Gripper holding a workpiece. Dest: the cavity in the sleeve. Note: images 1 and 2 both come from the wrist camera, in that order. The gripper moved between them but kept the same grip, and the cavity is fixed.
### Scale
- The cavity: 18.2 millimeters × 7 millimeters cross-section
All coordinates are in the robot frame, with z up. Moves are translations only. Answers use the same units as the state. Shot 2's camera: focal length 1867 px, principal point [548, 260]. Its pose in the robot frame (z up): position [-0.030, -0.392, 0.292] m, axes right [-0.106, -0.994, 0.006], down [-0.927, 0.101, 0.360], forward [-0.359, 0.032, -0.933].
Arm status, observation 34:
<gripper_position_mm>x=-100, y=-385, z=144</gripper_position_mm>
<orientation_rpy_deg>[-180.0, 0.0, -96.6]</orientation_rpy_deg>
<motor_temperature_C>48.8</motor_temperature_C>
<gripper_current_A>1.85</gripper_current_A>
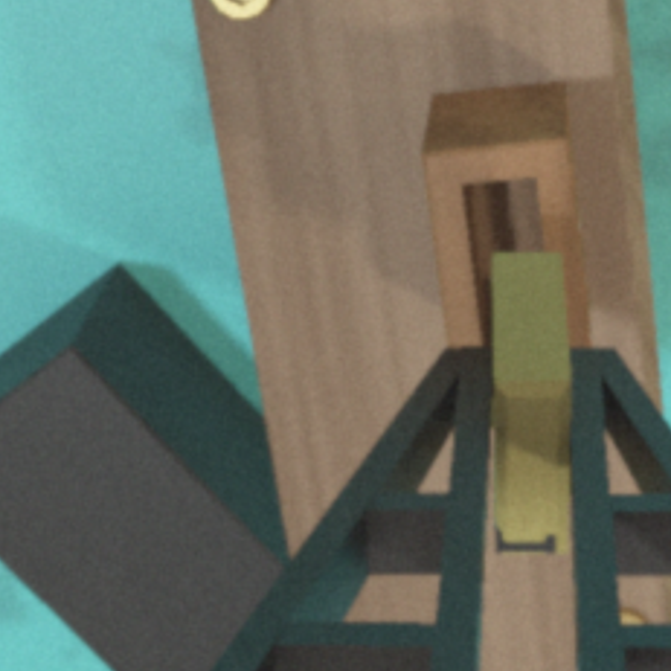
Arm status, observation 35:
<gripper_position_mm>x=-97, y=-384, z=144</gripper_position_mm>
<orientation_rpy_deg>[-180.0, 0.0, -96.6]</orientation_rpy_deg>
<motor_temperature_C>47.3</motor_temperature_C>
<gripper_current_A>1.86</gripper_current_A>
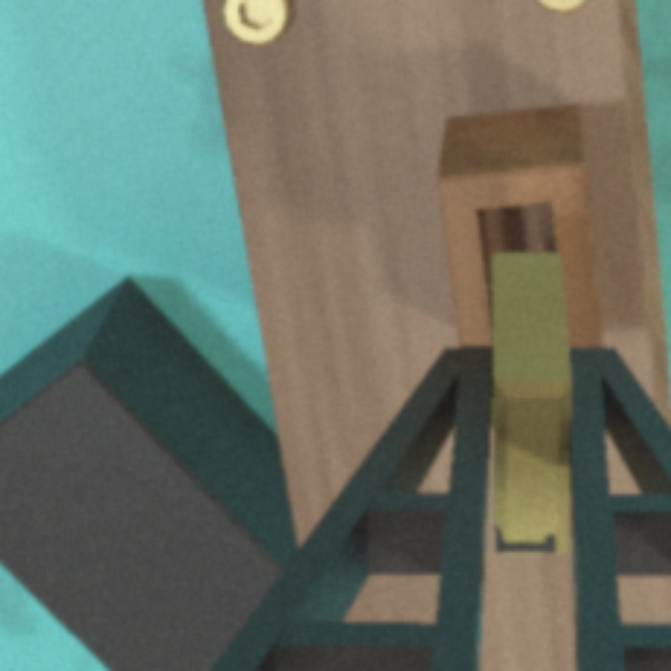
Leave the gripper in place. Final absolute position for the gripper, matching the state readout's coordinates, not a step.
x=-97, y=-384, z=144
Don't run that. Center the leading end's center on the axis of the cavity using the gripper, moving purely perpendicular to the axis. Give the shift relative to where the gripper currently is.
x=0, y=0, z=0
